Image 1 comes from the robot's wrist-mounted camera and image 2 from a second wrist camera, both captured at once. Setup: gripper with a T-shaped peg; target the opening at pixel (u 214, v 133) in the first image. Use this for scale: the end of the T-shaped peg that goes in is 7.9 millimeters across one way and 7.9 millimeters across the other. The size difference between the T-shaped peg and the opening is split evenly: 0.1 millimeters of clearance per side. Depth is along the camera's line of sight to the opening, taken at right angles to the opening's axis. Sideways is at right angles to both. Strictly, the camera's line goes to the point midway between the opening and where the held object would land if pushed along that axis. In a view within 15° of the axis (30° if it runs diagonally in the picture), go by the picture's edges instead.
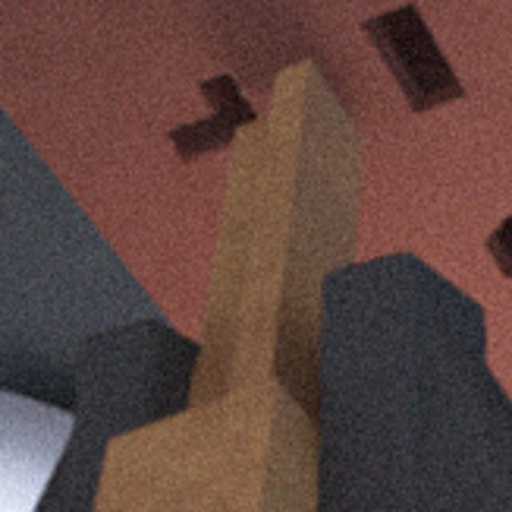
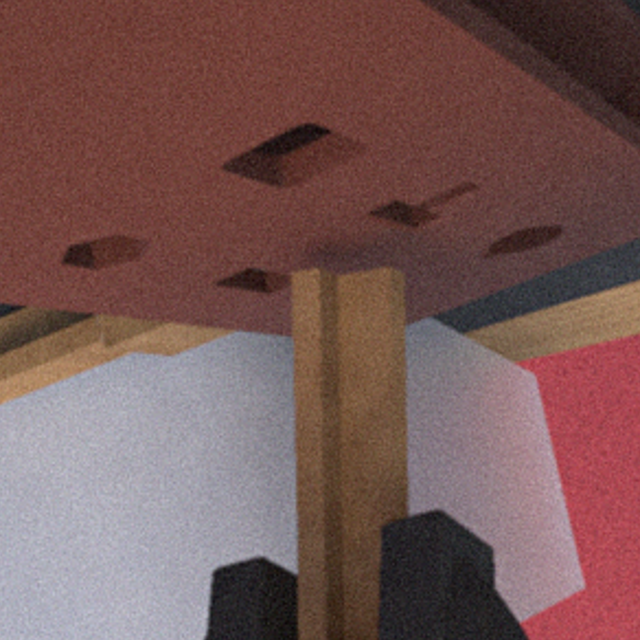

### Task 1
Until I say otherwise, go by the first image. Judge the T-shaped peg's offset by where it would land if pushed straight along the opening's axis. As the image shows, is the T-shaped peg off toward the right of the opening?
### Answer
Yes
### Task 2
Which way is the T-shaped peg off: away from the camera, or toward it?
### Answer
toward
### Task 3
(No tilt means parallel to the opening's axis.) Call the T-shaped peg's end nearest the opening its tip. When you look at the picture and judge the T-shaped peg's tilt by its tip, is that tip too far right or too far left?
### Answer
The tip is too far left.
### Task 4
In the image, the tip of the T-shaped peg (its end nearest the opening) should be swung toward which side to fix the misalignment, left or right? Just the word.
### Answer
right
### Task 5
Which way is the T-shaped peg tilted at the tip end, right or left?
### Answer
Left
